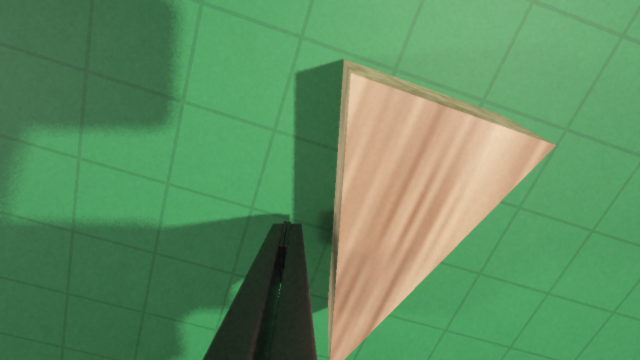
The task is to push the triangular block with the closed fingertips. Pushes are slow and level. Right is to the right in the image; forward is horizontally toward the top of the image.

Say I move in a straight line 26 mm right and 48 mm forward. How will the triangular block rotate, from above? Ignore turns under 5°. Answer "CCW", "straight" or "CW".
CW

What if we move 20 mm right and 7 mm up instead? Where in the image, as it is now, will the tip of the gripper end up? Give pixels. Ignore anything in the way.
(346, 251)

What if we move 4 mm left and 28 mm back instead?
(278, 303)
